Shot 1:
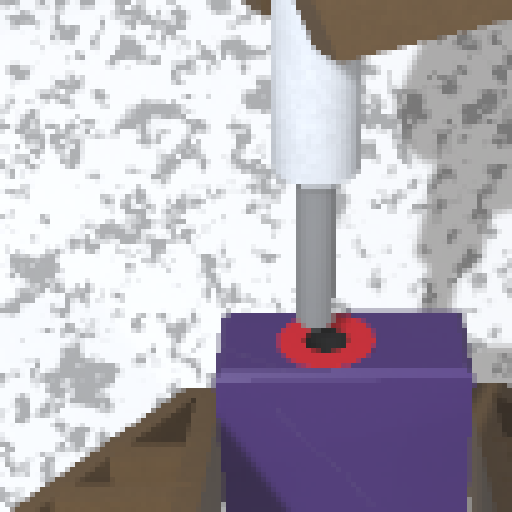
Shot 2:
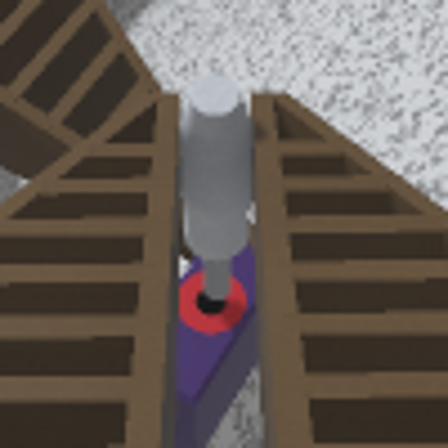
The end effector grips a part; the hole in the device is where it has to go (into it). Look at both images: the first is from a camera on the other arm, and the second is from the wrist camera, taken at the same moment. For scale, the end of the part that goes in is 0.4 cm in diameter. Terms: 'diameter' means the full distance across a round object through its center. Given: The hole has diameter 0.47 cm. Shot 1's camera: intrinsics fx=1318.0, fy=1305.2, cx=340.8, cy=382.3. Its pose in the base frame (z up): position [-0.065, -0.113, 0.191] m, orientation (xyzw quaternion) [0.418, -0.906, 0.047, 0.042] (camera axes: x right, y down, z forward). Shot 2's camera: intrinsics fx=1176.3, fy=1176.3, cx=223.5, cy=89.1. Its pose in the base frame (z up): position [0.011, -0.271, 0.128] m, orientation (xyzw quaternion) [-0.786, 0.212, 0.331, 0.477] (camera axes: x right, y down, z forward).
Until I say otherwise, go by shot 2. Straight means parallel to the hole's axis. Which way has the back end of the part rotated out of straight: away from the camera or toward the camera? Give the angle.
Toward the camera, 2°

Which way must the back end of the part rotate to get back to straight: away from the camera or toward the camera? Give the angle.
Away from the camera, 2°

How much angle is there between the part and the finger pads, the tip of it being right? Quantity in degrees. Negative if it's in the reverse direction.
0

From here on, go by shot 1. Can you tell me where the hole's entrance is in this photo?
(326,340)

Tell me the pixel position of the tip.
(315,322)

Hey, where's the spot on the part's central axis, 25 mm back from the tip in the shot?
(317,98)

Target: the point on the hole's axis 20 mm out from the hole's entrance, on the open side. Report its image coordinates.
(321,168)

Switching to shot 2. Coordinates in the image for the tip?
(217,289)

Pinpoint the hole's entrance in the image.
(211,301)

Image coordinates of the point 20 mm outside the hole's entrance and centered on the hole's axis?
(211,232)

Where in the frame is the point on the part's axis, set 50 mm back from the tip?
(215,96)

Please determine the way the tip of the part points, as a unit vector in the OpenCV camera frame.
[0.00, 0.57, 0.82]

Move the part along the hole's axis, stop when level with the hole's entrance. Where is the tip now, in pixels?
(217,296)

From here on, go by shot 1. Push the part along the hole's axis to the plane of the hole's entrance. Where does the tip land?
(315,338)
